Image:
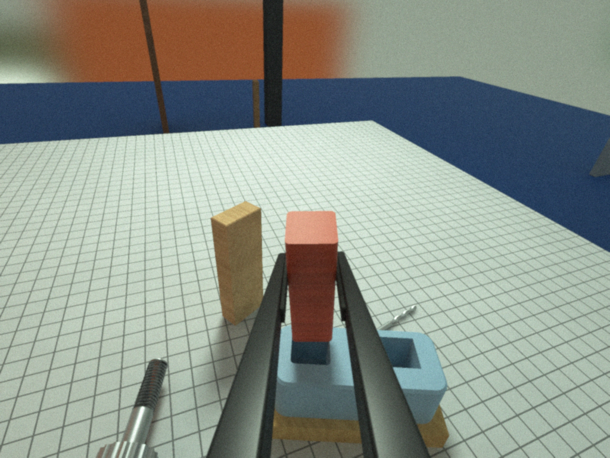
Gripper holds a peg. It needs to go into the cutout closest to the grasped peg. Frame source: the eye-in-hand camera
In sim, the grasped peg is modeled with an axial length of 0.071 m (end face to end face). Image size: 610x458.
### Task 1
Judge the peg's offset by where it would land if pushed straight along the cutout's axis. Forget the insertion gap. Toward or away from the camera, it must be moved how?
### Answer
Toward the camera

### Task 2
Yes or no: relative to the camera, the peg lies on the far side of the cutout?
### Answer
Yes

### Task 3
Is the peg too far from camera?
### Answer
Yes

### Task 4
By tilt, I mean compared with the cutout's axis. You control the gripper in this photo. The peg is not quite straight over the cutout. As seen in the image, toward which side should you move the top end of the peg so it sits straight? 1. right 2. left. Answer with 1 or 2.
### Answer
1

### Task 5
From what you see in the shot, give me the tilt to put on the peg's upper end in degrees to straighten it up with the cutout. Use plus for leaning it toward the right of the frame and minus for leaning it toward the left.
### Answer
3°

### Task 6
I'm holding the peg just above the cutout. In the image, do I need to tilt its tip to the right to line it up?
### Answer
No

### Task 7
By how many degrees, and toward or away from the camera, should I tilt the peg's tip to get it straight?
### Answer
7 degrees, toward the camera.

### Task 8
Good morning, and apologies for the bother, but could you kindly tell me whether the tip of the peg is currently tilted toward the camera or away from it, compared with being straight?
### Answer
Away
